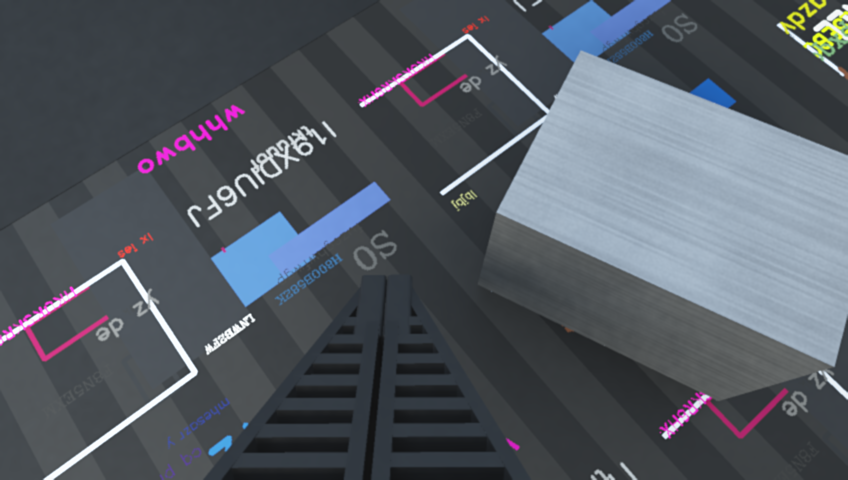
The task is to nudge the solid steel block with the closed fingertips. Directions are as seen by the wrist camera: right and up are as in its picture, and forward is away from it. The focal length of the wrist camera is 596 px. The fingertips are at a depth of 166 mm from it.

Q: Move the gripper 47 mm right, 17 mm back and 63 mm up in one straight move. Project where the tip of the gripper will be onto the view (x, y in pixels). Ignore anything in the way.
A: (569, 50)

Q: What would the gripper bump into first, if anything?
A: The solid steel block
